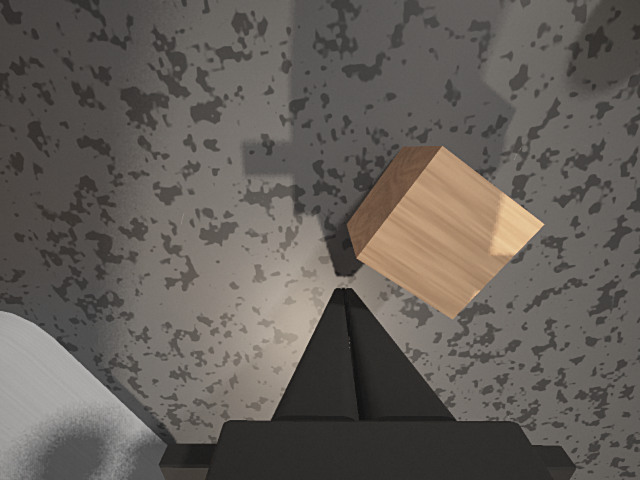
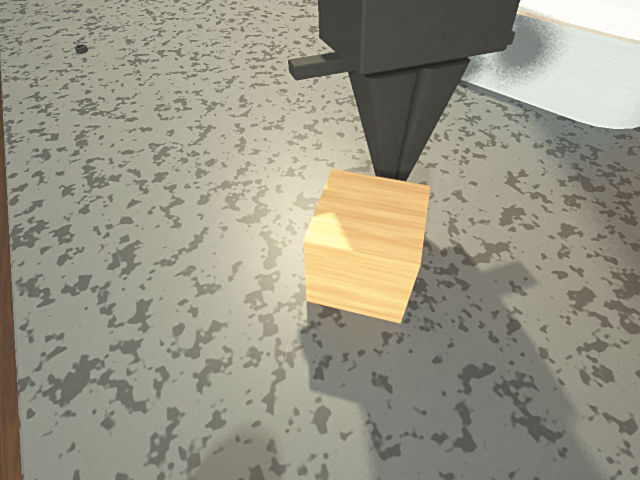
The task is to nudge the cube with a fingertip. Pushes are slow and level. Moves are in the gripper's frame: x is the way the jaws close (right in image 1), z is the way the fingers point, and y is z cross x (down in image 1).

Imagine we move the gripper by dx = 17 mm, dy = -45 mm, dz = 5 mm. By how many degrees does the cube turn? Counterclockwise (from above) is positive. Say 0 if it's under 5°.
-23
